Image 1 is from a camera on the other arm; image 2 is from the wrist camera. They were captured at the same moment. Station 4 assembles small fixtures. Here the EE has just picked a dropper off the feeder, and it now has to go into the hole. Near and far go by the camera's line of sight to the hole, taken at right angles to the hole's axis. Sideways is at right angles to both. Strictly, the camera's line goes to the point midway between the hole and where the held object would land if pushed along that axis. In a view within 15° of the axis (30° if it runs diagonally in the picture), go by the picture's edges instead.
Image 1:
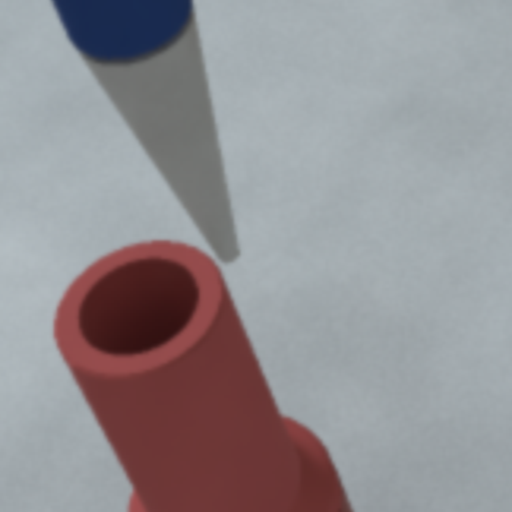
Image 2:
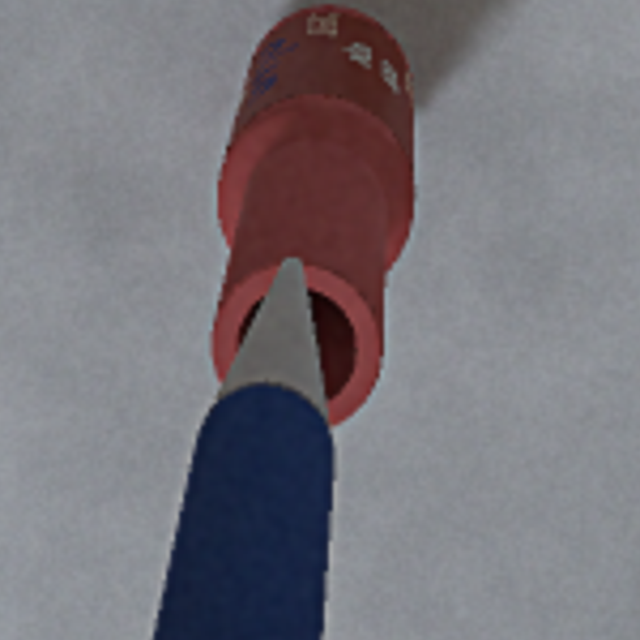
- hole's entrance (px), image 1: (138,305)
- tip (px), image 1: (229,254)
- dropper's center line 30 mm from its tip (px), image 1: (149,61)
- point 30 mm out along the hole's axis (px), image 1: (51,123)
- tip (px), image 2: (292,267)
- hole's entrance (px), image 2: (296,348)
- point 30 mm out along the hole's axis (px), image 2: (277,504)
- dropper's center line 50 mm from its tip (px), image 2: (251,551)
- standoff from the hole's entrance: 7.2 mm
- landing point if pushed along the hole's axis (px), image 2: (296,239)
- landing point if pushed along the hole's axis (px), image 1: (245,295)
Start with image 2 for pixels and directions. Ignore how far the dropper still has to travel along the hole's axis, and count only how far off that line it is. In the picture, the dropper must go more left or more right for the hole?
More right
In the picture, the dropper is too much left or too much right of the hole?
Too much left
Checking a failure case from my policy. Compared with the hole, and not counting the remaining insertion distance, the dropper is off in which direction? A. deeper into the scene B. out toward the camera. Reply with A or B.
B
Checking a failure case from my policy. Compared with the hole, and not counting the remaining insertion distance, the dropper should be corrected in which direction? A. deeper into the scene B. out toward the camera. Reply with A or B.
A
